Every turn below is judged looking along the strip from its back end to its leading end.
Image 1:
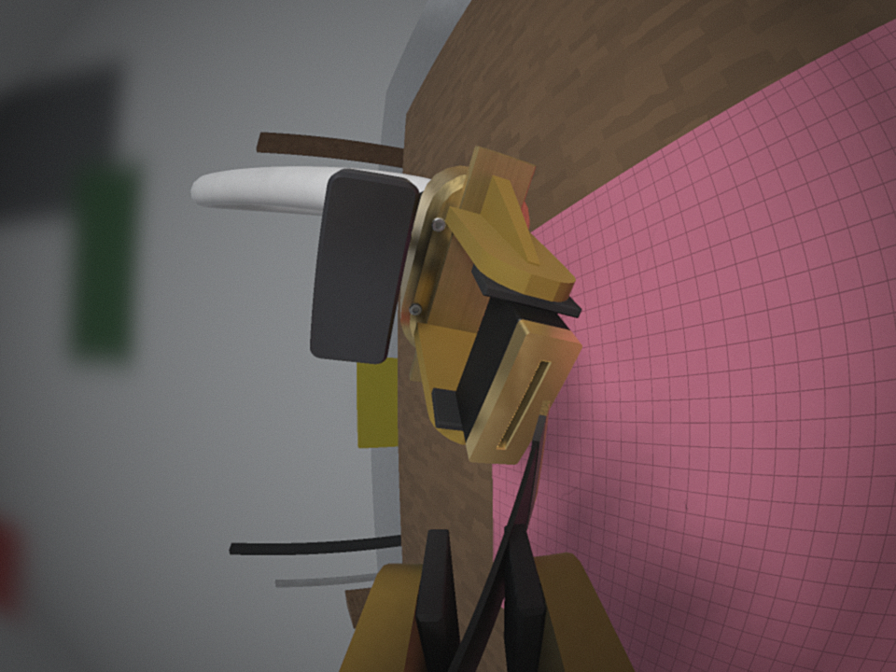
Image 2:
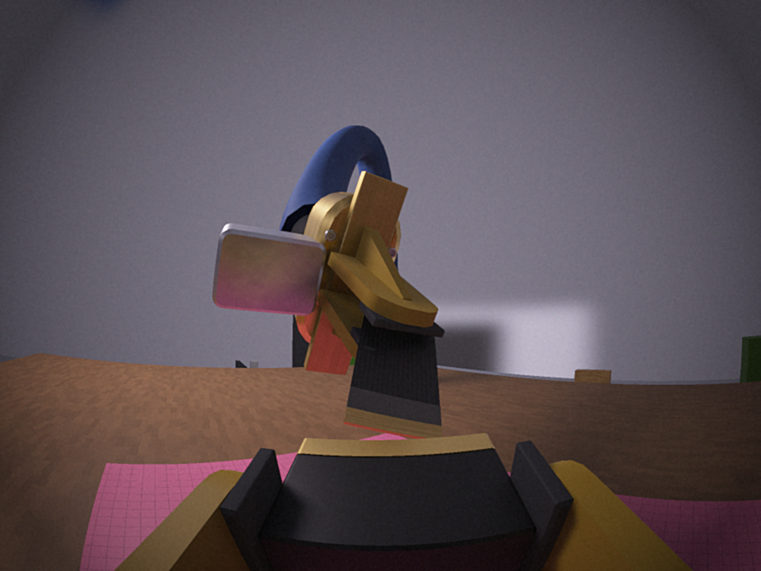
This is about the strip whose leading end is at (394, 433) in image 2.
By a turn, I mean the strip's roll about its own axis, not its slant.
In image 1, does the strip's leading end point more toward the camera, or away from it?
Away
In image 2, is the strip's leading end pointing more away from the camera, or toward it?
Toward
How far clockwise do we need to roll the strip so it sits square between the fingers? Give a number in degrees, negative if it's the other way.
-2
